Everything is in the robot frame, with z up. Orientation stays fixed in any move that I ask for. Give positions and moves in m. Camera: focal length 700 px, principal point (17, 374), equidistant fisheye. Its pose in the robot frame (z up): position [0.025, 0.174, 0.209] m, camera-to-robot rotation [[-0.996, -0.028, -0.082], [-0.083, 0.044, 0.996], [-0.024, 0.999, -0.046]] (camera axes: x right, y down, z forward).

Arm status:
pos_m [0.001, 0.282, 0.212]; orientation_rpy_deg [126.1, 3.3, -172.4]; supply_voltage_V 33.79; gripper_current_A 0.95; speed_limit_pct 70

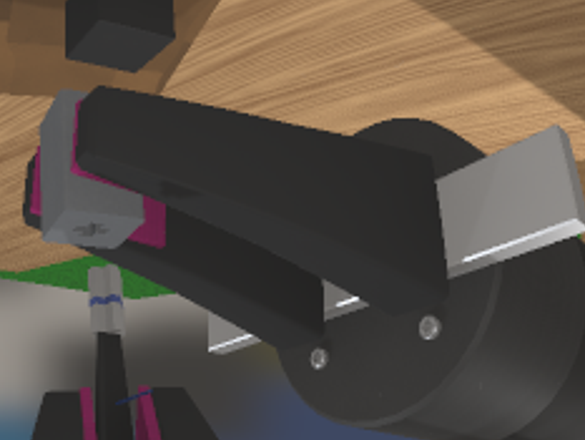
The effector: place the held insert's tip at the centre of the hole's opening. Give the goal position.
[0.002, 0.287, 0.204]
